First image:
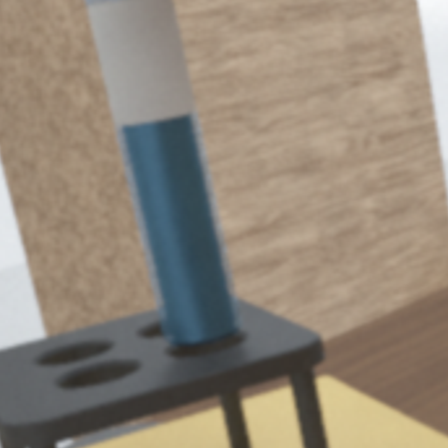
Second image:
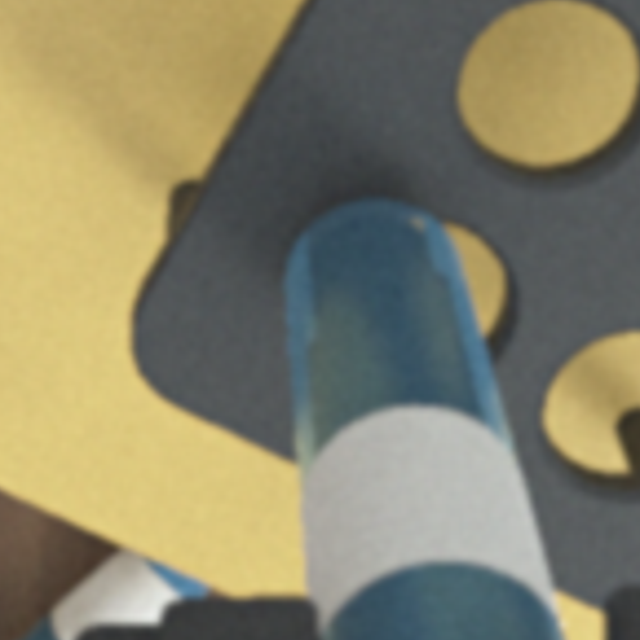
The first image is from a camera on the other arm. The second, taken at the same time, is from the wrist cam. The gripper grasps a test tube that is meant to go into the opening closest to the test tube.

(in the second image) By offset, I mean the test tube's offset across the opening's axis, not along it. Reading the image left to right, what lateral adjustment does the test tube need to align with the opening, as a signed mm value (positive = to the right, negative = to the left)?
+3.2 mm

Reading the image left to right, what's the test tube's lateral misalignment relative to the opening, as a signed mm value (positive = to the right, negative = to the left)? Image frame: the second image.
-3.2 mm

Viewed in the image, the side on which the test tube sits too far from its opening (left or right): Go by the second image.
Left

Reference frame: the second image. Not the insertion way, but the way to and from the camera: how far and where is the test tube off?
4.5 mm too close to the camera

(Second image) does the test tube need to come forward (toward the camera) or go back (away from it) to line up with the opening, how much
back, 4.5 mm
